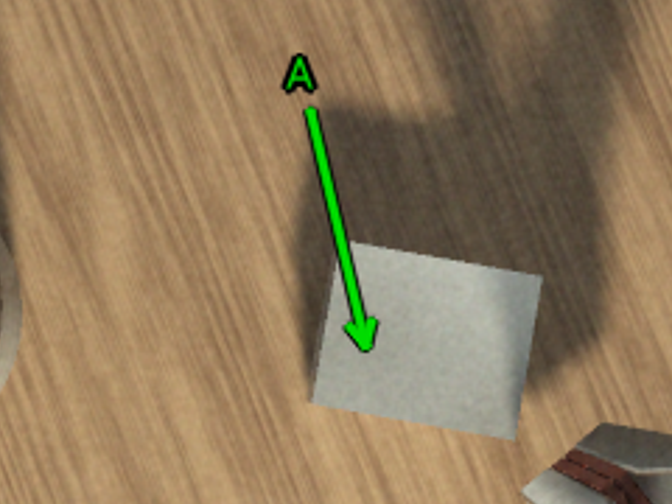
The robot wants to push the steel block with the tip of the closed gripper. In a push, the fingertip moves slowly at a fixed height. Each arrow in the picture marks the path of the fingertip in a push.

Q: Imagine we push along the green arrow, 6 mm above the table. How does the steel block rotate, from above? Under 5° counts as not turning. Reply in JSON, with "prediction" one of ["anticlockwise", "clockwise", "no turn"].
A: {"prediction": "anticlockwise"}
